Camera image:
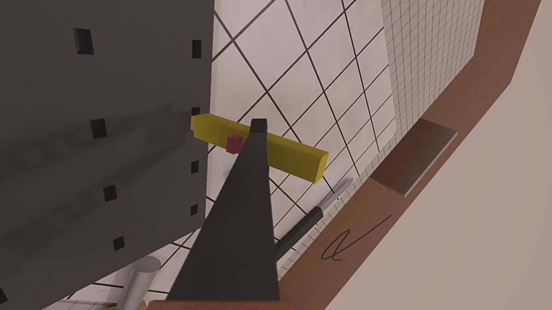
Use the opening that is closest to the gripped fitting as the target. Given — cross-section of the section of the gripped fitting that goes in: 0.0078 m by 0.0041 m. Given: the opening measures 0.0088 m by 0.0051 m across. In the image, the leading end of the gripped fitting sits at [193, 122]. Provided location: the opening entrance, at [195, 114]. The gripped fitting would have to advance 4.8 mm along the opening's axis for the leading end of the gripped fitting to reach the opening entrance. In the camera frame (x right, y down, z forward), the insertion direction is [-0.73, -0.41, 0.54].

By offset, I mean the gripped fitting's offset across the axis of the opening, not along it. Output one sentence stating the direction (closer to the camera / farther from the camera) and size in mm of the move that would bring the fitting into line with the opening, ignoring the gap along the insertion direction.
Move it 2.5 mm farther from the camera.
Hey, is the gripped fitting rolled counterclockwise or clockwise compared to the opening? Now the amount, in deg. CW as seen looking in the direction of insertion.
5 deg clockwise
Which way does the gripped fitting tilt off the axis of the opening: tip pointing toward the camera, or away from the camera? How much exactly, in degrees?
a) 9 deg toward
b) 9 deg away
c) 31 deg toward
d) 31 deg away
a
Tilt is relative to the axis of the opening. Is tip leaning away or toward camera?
toward
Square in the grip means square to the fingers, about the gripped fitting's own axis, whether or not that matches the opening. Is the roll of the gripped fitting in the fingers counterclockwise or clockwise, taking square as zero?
Clockwise
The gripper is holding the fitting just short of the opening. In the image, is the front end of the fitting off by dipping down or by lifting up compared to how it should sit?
down
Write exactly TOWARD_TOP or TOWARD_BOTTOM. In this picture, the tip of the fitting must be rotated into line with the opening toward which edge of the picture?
TOWARD_TOP
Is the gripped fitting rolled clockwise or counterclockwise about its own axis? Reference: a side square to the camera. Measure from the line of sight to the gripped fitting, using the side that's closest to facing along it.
Counterclockwise
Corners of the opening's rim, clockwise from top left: [191, 108], [199, 107], [199, 121], [191, 122]
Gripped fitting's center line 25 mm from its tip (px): [228, 134]
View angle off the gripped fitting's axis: 47 deg
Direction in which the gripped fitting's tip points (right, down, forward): [-0.87, -0.31, 0.39]
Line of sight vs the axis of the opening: 37 deg
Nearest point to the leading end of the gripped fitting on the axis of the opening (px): [200, 117]
